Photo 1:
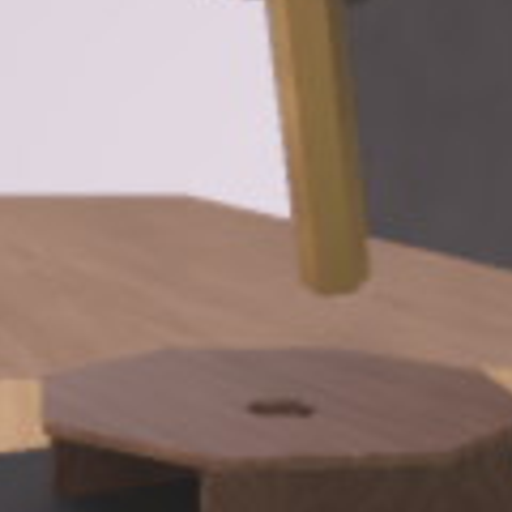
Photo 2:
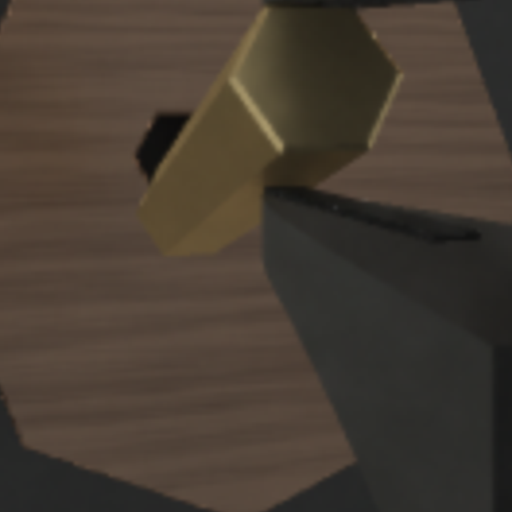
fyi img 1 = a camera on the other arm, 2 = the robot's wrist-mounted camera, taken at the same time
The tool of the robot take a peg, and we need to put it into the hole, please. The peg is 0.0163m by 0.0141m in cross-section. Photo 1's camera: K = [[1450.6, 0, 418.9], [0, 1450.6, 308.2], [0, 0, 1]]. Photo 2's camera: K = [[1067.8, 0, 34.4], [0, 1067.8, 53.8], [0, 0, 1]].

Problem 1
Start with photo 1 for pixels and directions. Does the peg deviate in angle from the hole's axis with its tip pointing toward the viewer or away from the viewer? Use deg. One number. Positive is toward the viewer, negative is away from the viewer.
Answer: -19
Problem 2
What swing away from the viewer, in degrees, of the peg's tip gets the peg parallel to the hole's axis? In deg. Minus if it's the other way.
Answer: -19
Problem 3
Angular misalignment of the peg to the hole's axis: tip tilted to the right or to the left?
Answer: right
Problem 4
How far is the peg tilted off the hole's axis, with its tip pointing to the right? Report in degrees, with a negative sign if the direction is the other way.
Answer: 8
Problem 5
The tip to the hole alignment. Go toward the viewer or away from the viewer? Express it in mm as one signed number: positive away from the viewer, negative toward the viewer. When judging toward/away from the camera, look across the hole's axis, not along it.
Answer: 5.9
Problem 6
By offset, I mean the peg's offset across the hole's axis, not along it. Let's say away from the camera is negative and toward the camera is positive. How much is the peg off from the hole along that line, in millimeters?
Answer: +5.9 mm
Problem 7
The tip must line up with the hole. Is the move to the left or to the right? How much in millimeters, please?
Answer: left, 11.3 mm
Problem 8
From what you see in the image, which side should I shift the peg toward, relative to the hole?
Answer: The left
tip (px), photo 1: (335, 282)
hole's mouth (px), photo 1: (282, 407)
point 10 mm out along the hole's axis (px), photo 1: (283, 366)
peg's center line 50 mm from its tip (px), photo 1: (311, 73)
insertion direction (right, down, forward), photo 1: [-0.04, 0.99, 0.16]
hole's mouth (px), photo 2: (181, 155)
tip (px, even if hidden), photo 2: (184, 212)
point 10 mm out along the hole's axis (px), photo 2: (200, 160)
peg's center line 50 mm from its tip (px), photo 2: (247, 147)
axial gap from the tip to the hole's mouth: 31.1 mm
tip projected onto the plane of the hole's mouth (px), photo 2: (126, 188)
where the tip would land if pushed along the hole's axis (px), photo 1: (330, 415)
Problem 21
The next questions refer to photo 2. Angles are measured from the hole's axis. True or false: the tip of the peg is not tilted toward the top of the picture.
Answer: True
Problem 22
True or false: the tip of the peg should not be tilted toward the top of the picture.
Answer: False
